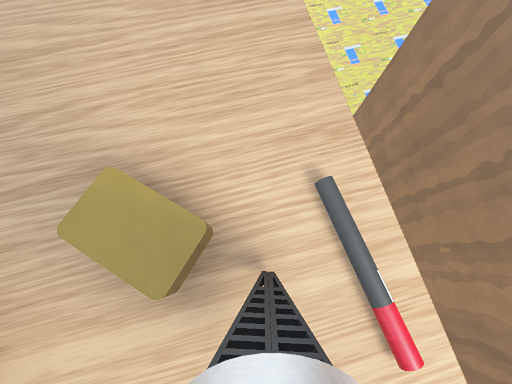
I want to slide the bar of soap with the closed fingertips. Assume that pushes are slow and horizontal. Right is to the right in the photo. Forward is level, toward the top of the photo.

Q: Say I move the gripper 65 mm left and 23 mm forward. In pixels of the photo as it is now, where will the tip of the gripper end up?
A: (182, 244)

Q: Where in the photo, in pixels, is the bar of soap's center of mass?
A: (140, 230)

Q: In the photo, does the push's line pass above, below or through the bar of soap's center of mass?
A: Through it

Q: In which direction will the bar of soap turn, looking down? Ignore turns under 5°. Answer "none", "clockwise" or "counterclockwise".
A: none

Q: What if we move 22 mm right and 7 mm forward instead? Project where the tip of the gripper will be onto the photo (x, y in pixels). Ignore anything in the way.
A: (297, 266)

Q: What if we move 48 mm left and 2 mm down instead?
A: (202, 275)
